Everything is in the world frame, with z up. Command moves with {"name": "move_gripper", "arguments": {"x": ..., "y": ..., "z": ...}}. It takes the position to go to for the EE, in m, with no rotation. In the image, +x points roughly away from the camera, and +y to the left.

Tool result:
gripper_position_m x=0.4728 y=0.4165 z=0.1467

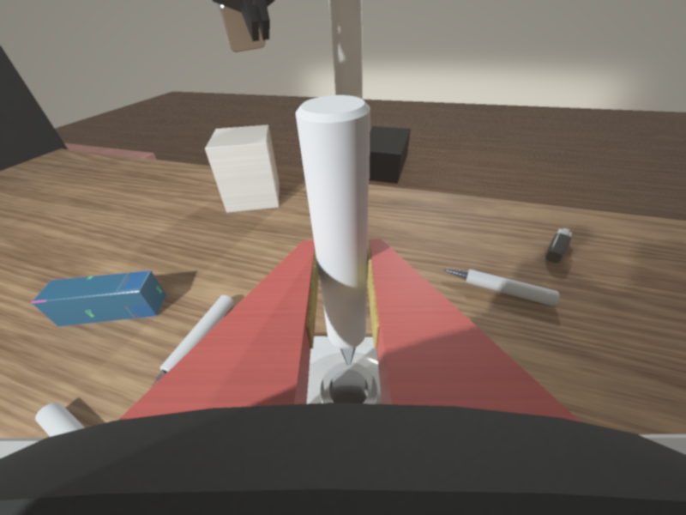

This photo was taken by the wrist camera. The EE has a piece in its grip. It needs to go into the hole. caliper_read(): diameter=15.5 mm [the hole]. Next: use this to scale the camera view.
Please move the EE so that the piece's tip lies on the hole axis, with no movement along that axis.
{"name": "move_gripper", "arguments": {"x": 0.4670, "y": 0.4166, "z": 0.1467}}
